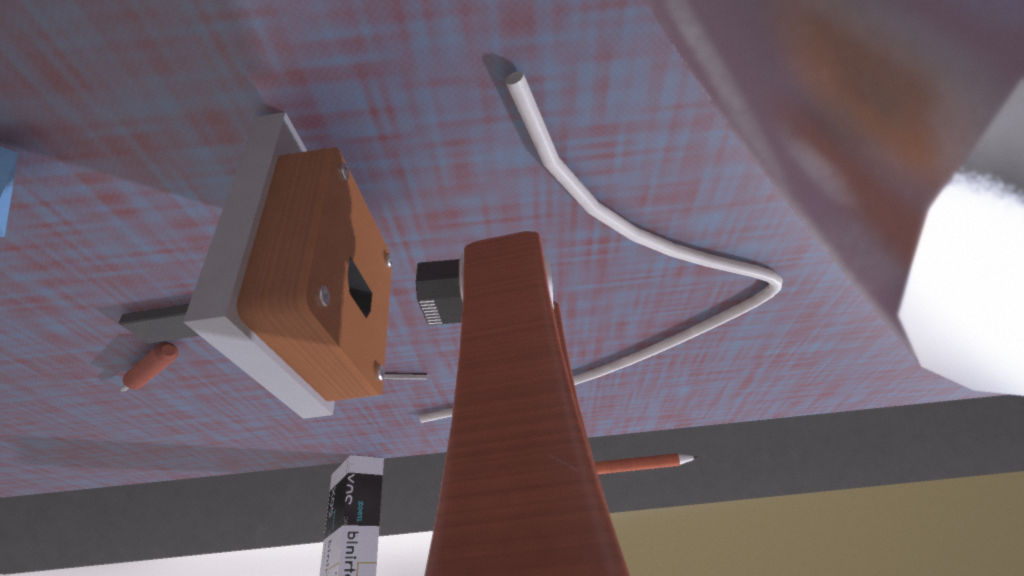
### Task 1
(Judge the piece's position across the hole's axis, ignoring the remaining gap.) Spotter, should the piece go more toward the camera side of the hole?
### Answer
No
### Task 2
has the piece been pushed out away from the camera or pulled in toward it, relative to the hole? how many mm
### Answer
pulled in toward the camera, 3 mm
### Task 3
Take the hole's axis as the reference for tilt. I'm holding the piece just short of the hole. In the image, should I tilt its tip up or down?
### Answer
Down
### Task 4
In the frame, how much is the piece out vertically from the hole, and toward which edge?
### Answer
4 mm, toward the bottom edge
